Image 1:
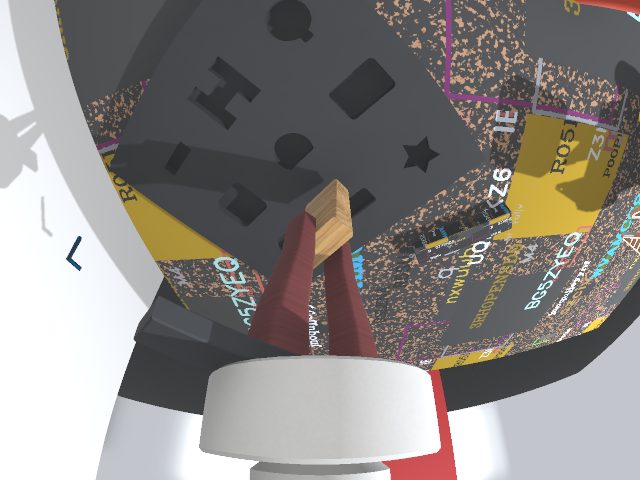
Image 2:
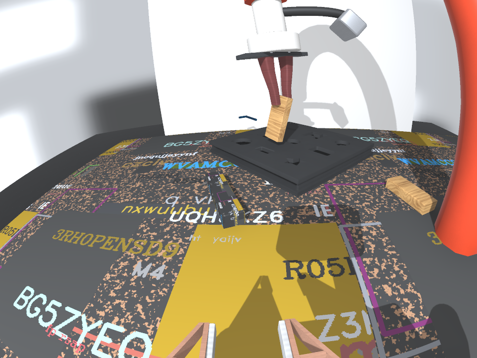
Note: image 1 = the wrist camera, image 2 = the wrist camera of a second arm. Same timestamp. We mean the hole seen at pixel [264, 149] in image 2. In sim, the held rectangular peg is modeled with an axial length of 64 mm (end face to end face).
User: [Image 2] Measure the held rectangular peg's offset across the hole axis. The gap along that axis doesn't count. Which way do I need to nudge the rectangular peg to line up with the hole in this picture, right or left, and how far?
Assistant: Left, 14 mm

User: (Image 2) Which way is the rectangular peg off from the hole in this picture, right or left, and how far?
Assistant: Right, 14 mm

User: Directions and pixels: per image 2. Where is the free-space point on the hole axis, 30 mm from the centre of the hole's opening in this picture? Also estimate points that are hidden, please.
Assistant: (263, 129)

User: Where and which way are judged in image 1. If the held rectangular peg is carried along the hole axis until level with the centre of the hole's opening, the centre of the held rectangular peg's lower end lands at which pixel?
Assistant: (326, 190)

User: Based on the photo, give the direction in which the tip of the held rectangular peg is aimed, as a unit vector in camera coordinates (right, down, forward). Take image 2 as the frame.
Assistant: [-0.17, 0.87, 0.46]

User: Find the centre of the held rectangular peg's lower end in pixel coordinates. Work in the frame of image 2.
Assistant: (273, 138)

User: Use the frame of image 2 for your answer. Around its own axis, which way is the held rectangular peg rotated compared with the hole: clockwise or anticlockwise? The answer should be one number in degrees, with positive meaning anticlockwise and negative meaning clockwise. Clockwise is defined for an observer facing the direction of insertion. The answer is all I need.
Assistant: 0

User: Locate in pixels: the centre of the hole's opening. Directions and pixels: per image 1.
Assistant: (354, 205)

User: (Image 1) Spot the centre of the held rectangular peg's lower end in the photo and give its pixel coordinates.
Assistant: (326, 198)

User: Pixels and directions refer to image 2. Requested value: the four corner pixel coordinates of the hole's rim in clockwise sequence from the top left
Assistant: (254, 148), (261, 146), (274, 151), (267, 153)

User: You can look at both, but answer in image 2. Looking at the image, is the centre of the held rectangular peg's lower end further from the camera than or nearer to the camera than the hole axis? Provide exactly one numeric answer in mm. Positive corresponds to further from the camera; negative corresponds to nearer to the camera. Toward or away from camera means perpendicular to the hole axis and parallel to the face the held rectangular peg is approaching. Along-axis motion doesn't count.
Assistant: 19

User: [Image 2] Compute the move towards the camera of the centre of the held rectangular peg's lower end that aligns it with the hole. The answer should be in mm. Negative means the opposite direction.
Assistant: 19

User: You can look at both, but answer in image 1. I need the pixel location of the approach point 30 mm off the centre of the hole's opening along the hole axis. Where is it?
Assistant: (358, 232)

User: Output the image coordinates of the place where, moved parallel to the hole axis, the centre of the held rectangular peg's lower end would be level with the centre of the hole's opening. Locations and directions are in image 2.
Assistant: (273, 145)

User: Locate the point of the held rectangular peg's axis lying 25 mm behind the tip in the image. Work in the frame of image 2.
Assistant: (277, 122)

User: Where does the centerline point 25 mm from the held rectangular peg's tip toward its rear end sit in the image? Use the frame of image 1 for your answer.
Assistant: (325, 213)

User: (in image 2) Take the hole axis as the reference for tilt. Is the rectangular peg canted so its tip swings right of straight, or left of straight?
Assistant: Left

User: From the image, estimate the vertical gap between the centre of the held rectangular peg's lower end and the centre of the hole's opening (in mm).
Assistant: 11

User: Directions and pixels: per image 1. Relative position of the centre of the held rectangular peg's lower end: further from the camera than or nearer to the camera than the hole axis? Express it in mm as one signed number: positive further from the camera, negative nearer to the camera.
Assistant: -14

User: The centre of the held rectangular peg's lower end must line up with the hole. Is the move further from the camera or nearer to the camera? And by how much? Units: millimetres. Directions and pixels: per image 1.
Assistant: 14 mm further
